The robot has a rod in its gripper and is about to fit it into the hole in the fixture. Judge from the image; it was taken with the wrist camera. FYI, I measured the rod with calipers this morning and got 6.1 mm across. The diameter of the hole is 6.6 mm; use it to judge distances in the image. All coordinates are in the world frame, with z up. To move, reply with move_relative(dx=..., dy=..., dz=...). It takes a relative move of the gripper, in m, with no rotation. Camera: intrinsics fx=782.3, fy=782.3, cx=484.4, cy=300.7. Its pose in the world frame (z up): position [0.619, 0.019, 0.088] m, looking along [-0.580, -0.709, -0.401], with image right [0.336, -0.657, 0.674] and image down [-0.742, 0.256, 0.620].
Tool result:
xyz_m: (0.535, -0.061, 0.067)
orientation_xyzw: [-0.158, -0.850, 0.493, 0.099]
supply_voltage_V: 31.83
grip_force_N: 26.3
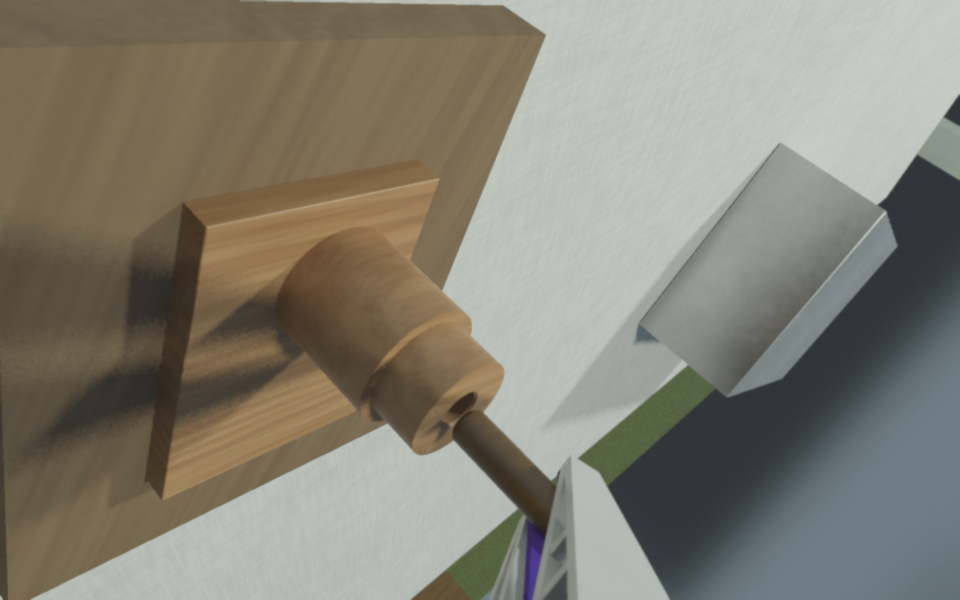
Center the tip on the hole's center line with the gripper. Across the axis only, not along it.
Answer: move_relative(dx=0.001, dy=0.000, dz=0.000)
